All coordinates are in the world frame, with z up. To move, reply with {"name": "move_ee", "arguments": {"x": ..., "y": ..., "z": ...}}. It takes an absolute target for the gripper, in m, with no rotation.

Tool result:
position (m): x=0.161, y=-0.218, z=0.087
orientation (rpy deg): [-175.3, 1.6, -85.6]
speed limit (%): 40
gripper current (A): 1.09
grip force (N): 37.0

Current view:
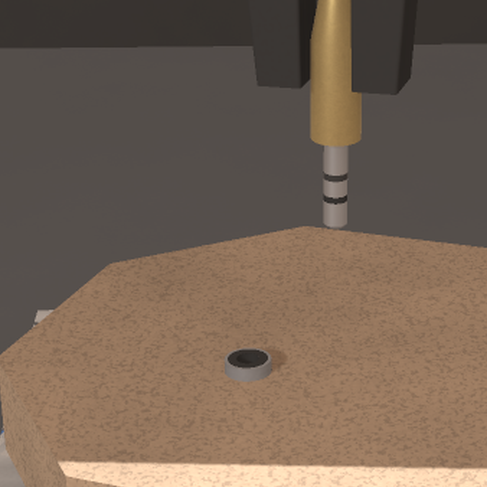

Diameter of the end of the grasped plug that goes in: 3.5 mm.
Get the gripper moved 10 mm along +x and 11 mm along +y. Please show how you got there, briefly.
Now at x=0.161, y=-0.218, z=0.087
Move by x=0.010, y=0.011, z=0.000
x: 0.161 + 0.010 = 0.171
y: -0.218 + 0.011 = -0.207
z: 0.087 + 0.000 = 0.087
=> {"name": "move_ee", "arguments": {"x": 0.171, "y": -0.207, "z": 0.087}}
